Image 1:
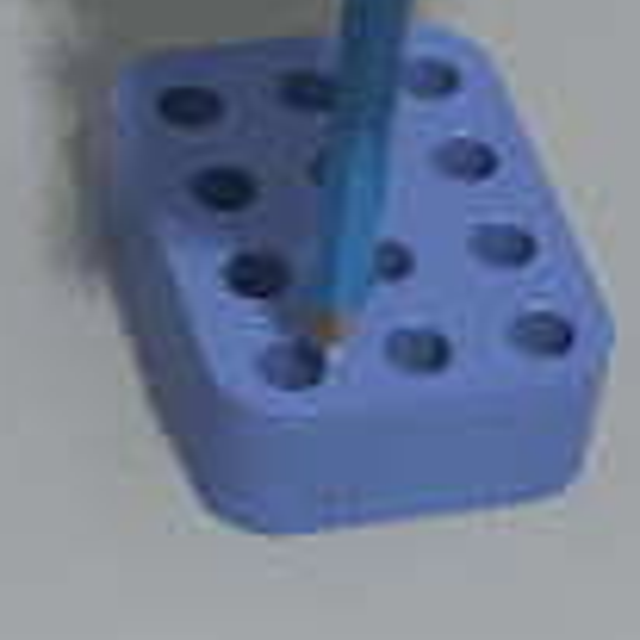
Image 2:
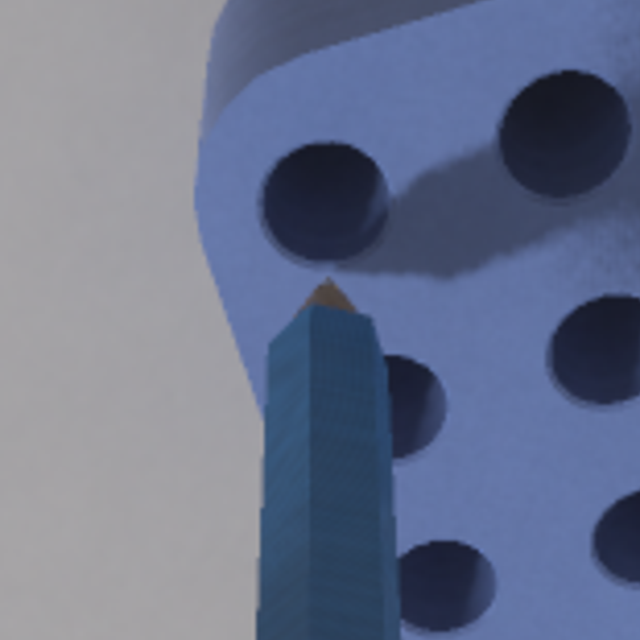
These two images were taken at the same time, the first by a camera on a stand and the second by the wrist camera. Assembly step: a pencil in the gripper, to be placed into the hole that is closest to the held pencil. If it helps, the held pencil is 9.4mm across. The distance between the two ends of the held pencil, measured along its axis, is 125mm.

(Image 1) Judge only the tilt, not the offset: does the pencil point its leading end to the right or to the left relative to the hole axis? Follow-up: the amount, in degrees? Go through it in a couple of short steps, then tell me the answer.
Leading end at (331, 357)
50 mm back along its center line: (365, 94)
If it were straight, that would be at (373, 95)
The difference has a component of 8.0 px to the left
At about 7.41 px/mm, that's 8.0 / 7.41 = 1.1 mm
Its back end leans asin(1.1 / 50) = 1° that way, so its leading end points to the right
Final answer: right, 1 degree
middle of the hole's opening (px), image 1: (290, 363)
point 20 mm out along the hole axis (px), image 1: (305, 263)
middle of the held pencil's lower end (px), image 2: (327, 282)
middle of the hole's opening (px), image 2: (326, 205)
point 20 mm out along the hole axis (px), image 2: (327, 328)
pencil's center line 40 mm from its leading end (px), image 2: (329, 555)
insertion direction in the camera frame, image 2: [0.02, -0.68, 0.73]
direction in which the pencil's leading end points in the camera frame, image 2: [0.02, -0.66, 0.75]
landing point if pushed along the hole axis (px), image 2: (327, 272)
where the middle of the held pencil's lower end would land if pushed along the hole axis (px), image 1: (329, 366)
